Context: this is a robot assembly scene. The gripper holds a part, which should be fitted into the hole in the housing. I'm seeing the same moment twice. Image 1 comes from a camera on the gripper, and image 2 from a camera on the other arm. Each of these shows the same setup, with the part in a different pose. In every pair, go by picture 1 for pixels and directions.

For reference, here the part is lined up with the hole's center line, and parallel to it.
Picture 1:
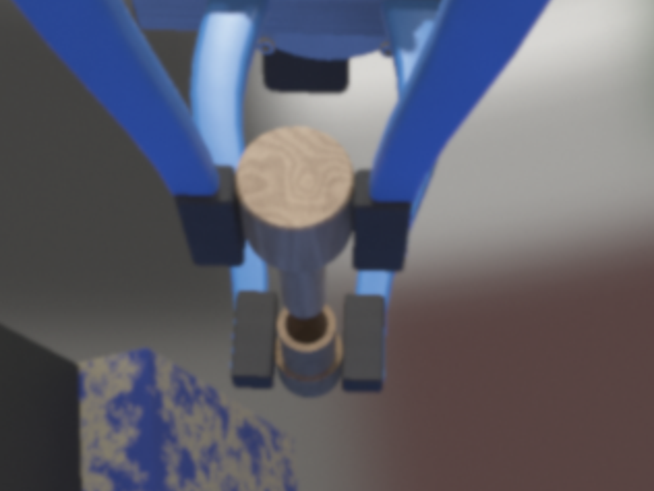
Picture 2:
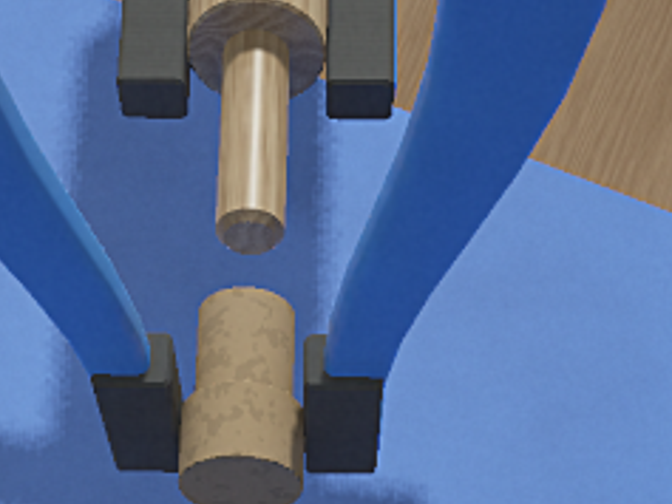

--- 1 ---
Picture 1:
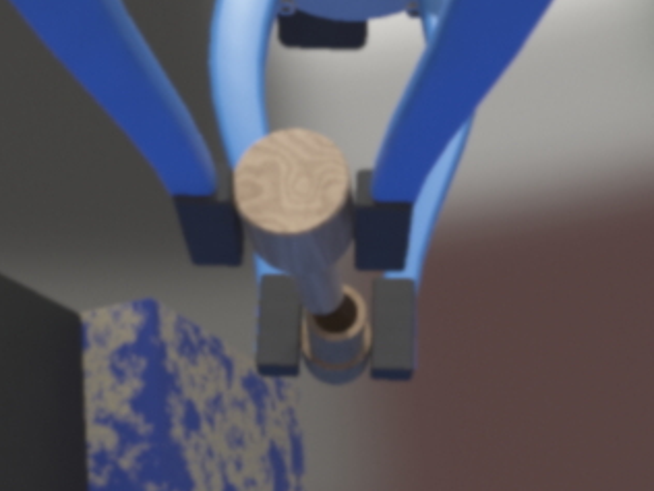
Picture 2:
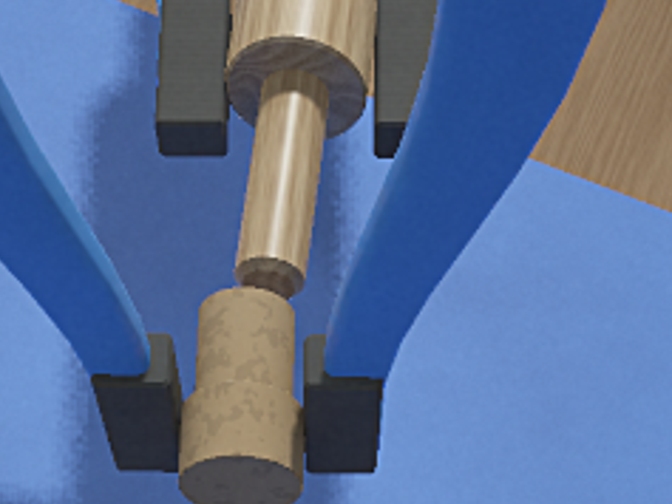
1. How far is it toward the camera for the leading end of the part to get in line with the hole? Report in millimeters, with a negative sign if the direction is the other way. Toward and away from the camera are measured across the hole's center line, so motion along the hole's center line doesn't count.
3
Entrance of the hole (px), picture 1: [335, 312]

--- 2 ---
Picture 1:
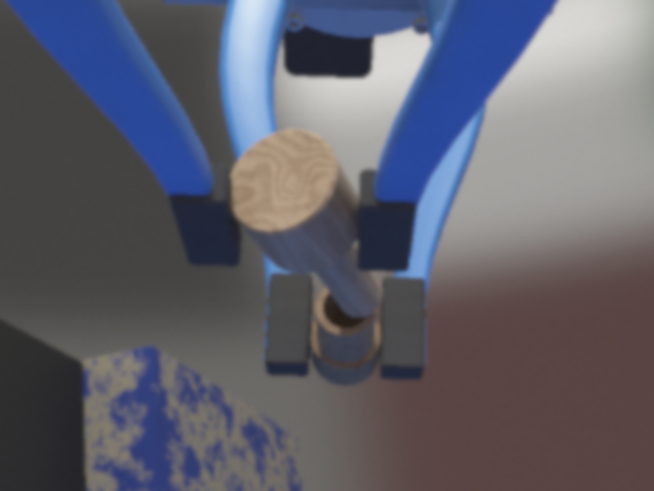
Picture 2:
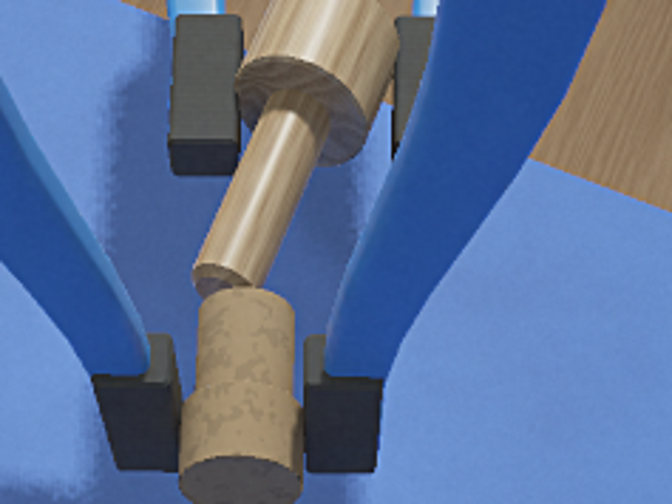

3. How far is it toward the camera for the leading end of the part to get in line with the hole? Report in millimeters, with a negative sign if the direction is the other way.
1
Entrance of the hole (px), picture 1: [345, 307]
